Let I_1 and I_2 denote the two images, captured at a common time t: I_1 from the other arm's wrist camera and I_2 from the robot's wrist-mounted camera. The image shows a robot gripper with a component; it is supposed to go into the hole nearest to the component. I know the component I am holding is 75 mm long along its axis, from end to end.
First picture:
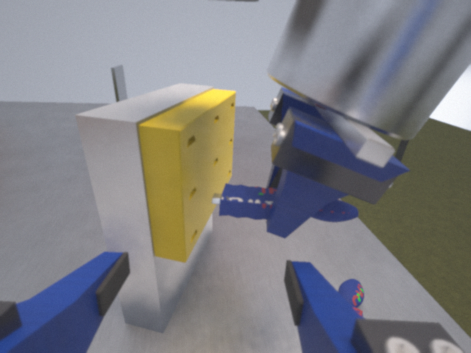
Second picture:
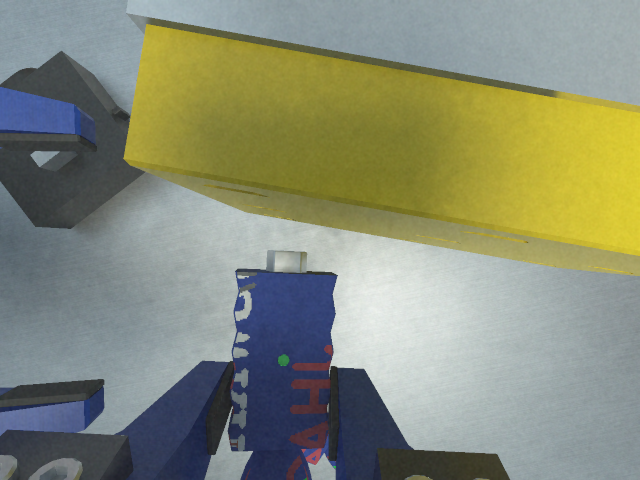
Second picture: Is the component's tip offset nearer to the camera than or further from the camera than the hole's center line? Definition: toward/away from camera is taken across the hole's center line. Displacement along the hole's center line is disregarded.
Further

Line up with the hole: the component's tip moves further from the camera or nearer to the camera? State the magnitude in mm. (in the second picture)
Nearer, 4.2 mm

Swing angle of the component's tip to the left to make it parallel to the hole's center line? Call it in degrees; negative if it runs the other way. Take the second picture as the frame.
-7.1

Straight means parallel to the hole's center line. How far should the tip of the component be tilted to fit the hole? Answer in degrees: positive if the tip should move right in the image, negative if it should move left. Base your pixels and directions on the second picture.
+7.1°

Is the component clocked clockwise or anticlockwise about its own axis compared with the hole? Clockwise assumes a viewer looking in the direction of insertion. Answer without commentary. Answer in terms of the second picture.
Clockwise

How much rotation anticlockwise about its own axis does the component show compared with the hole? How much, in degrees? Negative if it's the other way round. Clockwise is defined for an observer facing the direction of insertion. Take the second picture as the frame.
-8.9
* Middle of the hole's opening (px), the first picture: (192,192)
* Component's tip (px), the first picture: (213,197)
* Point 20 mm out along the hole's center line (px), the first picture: (230,199)
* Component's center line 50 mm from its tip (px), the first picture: (306,207)
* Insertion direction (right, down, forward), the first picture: [-0.97, -0.15, 0.17]
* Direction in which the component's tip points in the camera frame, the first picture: [-0.99, -0.10, 0.06]
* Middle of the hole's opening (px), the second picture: (264,208)
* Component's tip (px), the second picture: (287,251)
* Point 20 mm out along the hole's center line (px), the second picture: (249,293)
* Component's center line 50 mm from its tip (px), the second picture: (277,452)
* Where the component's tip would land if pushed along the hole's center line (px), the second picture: (294,214)
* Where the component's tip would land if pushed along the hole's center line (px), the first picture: (197,194)
